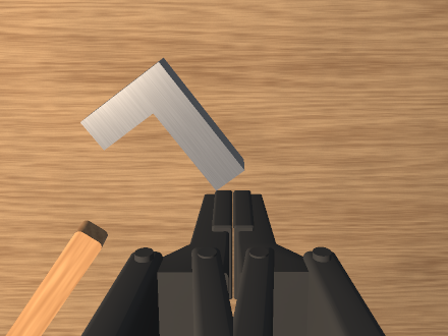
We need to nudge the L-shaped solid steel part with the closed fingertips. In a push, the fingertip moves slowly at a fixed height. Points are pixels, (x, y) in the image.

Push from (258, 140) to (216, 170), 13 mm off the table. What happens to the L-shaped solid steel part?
It slides, and turns clockwise by about 25° (seen from above).
